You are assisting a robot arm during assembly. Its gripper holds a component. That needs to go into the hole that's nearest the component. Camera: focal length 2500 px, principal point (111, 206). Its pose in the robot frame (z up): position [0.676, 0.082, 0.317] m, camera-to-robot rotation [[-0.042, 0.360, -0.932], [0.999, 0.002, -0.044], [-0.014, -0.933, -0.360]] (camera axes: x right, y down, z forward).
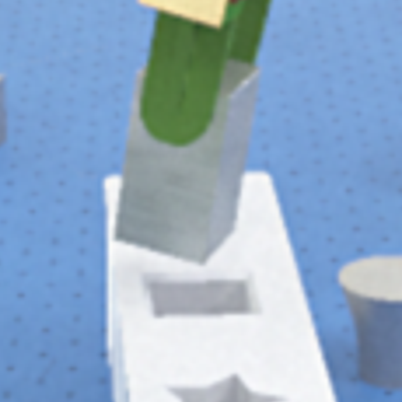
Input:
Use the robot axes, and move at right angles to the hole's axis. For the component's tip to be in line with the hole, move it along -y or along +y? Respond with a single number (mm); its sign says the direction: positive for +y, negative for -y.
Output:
7.1

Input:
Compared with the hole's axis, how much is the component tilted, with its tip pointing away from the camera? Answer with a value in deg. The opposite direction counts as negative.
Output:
3.2

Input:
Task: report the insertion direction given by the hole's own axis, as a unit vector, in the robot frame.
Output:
[0.00, 0.00, -1.00]

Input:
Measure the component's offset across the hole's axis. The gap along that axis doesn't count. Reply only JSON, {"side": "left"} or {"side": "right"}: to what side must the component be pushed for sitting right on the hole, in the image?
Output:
{"side": "right"}

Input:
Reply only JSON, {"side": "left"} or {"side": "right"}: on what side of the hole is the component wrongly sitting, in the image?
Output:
{"side": "left"}

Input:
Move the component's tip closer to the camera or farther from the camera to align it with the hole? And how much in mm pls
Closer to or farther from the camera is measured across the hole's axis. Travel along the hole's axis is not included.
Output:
Can't tell exactly from this view: probably between 2.0 mm closer and 9.0 mm farther. I'd look again from closer, or from another side.

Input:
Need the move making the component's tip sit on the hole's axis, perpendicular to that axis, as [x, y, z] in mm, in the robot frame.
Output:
[-0.9, 7.1, 0.0]

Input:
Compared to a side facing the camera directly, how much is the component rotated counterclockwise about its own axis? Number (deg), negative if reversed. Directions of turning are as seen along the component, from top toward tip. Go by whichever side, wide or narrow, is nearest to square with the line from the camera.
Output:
-16.5

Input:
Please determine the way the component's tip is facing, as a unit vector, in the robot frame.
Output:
[-0.05, -0.14, -0.99]

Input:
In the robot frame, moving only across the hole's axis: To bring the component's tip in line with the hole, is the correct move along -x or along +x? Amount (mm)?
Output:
Can't tell exactly from this view: probably between 3.0 mm -x and 7.0 mm +x. A closer look or another angle would help.

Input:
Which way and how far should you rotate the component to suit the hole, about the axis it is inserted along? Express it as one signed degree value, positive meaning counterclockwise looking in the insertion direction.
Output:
+23.7°

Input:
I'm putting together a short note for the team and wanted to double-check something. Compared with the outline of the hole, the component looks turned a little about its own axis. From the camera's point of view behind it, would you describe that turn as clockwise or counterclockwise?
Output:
Clockwise

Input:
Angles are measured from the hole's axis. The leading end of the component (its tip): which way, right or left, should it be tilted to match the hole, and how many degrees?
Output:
Right, 8.2°

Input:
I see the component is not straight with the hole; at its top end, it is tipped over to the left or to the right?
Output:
It is tipped to the right.

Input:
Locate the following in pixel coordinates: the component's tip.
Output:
(174, 236)

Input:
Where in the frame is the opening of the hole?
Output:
(200, 293)

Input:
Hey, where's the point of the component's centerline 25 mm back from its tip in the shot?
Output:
(187, 151)

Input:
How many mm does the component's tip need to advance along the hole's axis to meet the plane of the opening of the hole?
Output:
17.1 mm

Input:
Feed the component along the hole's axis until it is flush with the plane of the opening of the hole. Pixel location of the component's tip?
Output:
(174, 294)

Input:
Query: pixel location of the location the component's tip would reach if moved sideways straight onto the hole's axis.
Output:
(200, 234)

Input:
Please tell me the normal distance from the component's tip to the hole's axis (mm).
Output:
7.1 mm
